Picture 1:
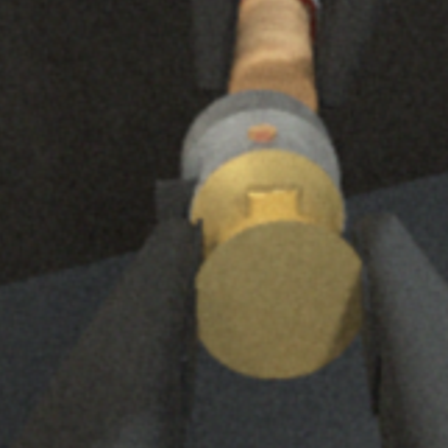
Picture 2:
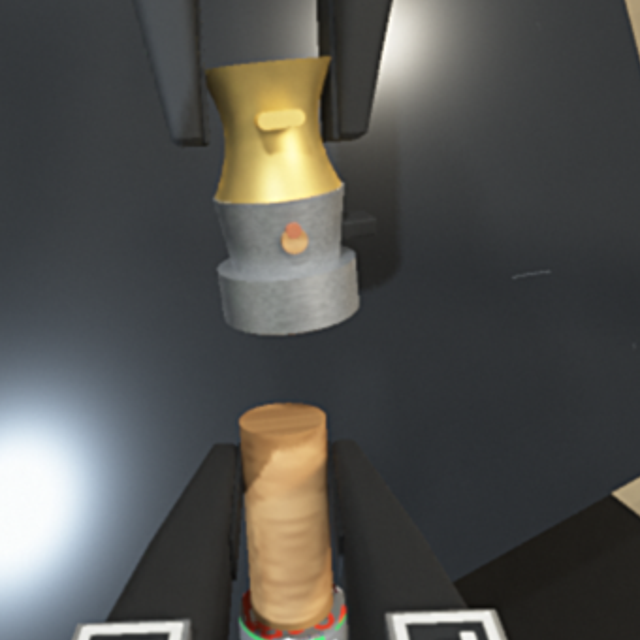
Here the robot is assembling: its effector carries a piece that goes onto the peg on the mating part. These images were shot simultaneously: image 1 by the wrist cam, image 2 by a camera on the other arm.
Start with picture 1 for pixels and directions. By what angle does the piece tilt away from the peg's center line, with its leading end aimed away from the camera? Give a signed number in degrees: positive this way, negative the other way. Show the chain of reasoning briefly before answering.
If it were straight, the piece would be seen about 31° from end-on
It's seen about 24° from end-on
Its back end leans 31 - 24 = 7° closer to the camera, so its leading end points farther from the camera
Answer: 7

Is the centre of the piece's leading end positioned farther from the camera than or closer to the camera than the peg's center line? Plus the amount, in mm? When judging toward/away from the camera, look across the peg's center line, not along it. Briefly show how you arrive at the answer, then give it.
Picture 1: leading end at [257, 159], peg at [272, 105]
Picture 2: leading end at [291, 309], peg at [282, 418]
Let g be the gap along the axis, d the offset away from picture 1's camera, and s the offset to the right in picture 1
s ≈ -3.6 mm
In picture 1 it looks 11.9 mm out along the axis: 0.46 g + 0.89 d + 0.01 s = 11.9
In picture 2 it looks 26.2 mm out along the axis: 0.93 g + 0.36 d - 0.04 s = 26.2
Solving: g = 28.5 mm, d = -1.3 mm
Answer: 1.3 mm closer

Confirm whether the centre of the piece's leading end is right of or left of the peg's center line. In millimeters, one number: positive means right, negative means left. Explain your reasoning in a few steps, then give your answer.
Leading end at [257, 159], peg at [272, 105]
Gap along the axis ≈ 28.5 mm
Pushed straight on, it lands at [258, 100]
Its miss has a component of 14.3 px left
Scale that way ≈ 3.99 px/mm
Offset = 14.3 / 3.99 = 3.6 mm
Answer: -3.6

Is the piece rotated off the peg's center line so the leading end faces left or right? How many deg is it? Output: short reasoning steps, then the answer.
Leading end at [257, 159]
50 mm back along its center line: [277, 278]
If it were straight, that would be at [254, 308]
The difference has a component of 22.7 px right
At about 5.78 px/mm, that's 22.7 / 5.78 = 3.9 mm
Its back end leans asin(3.9 / 50) = 4° that way, so its leading end points left
Answer: 4° left

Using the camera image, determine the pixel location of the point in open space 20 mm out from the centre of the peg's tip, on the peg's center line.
[273, 145]

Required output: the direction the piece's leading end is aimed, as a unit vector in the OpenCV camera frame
[-0.12, -0.27, 0.96]

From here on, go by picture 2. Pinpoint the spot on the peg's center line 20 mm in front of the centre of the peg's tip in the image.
[278, 343]

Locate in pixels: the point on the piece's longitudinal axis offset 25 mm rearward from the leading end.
[280, 210]

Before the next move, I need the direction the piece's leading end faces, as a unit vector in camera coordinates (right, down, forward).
[0.10, 0.94, 0.32]

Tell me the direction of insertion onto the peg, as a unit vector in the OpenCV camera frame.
[0.04, 0.98, 0.19]

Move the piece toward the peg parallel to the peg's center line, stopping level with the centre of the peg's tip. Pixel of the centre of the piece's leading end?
[297, 418]

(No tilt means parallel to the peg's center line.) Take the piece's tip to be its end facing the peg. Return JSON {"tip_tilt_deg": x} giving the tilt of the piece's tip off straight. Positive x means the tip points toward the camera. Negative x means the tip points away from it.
{"tip_tilt_deg": -7}

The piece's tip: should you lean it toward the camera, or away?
toward
